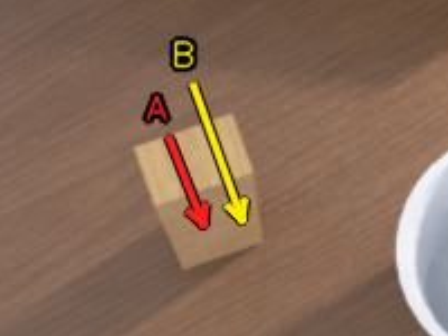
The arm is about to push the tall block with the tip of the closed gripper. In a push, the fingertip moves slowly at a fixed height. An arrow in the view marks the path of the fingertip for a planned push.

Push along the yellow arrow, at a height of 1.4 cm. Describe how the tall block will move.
It slides, and turns clockwise by about 45° (seen from above).
